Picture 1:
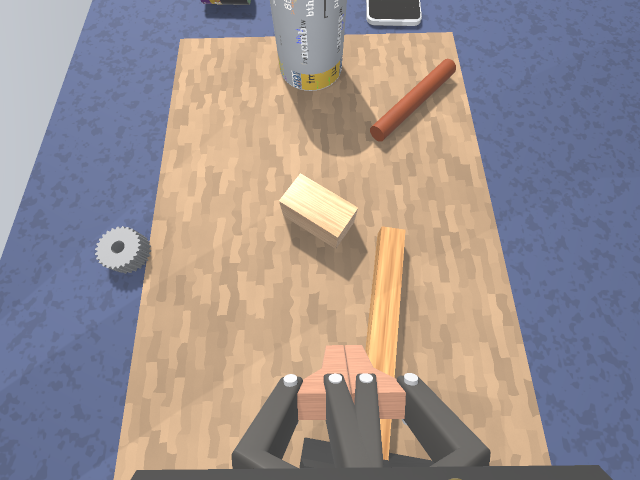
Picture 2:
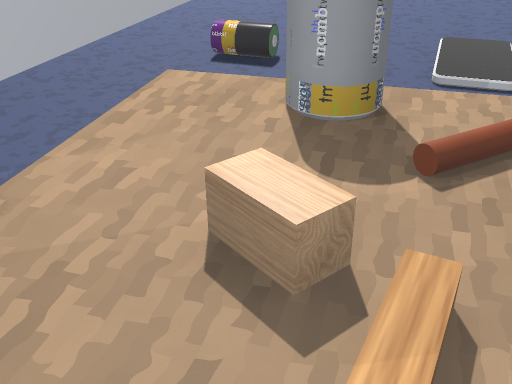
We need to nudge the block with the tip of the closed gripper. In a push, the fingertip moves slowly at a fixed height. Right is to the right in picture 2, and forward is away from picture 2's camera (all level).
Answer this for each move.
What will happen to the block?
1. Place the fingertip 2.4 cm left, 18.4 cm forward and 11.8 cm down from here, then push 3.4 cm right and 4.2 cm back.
It slides along with almost no turn.
